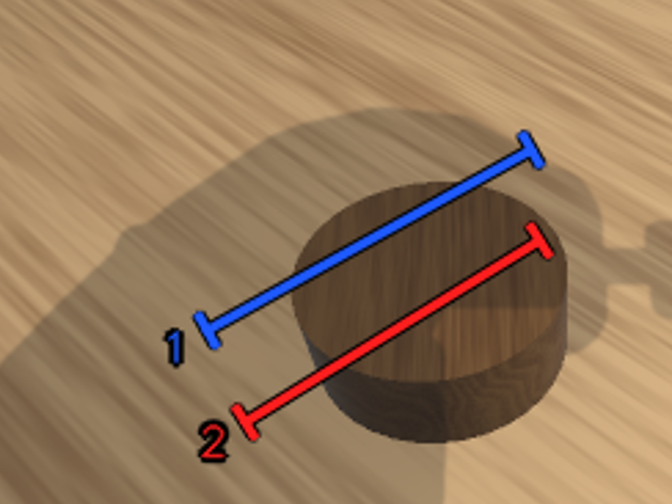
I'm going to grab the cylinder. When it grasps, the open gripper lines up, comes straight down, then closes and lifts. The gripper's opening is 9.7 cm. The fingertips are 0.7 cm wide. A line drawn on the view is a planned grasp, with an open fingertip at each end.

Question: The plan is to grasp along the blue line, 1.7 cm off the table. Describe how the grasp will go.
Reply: It slips out as the fingers close.
